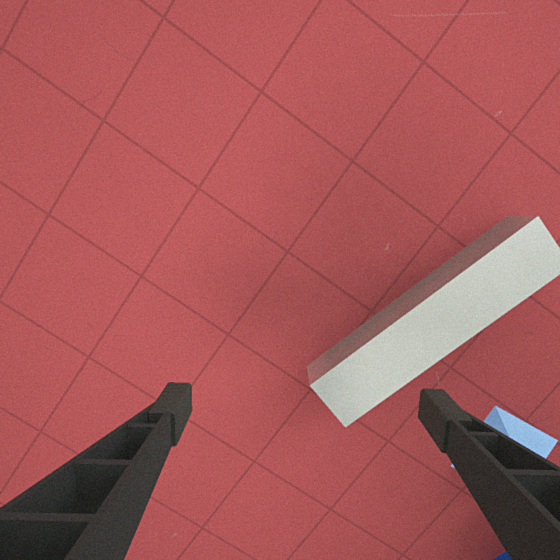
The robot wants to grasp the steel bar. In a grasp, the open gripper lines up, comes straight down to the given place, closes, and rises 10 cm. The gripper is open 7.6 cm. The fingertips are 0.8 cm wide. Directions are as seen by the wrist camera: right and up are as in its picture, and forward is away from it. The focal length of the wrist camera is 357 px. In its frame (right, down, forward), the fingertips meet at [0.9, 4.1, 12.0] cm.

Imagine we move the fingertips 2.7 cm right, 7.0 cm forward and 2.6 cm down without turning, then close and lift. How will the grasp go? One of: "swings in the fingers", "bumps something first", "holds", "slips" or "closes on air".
slips

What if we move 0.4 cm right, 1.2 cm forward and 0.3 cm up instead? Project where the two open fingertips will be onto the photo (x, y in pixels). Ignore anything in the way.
[211, 380] and [417, 385]
